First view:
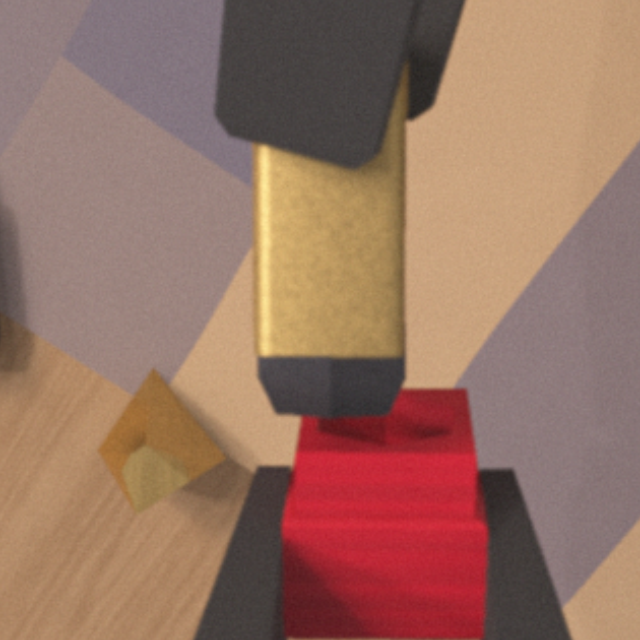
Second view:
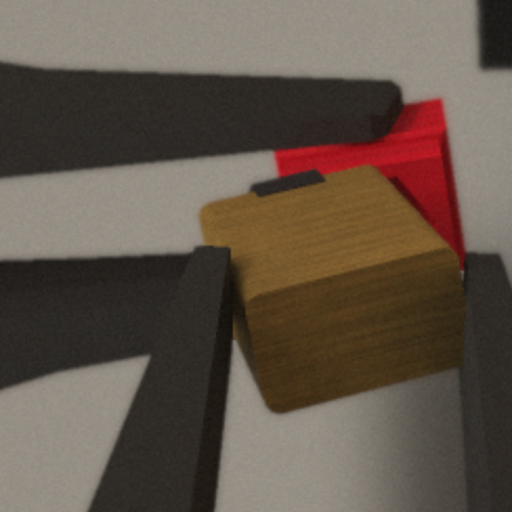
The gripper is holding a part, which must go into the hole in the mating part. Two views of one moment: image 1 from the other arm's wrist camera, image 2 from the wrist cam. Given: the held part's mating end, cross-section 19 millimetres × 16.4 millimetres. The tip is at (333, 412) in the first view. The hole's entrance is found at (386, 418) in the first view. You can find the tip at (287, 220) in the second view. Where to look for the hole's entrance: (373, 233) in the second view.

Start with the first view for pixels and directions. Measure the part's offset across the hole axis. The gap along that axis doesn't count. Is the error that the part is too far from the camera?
No

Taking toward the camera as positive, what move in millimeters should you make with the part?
-11.5 mm

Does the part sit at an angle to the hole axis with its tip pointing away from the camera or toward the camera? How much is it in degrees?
Toward, 14.6°

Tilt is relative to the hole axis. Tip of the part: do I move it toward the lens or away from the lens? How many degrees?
Away from the lens, 14.6°

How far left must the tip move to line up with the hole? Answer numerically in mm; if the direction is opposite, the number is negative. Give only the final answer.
-6.2

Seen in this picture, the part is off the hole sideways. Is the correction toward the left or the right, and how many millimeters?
Toward the right, 6.2 mm
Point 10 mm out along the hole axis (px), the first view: (387, 339)
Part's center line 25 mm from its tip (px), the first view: (334, 188)
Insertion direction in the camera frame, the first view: [-0.02, 0.92, 0.38]
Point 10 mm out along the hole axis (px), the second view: (374, 260)
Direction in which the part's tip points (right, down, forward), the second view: [-0.25, -0.35, 0.90]
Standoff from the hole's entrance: 4.8 mm
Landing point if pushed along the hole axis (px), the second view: (289, 208)
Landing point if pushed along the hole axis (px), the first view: (333, 452)

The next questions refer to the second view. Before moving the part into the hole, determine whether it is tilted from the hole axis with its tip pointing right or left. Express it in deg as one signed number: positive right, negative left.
-14.2

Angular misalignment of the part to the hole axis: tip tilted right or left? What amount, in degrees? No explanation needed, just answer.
Left, 14.2°
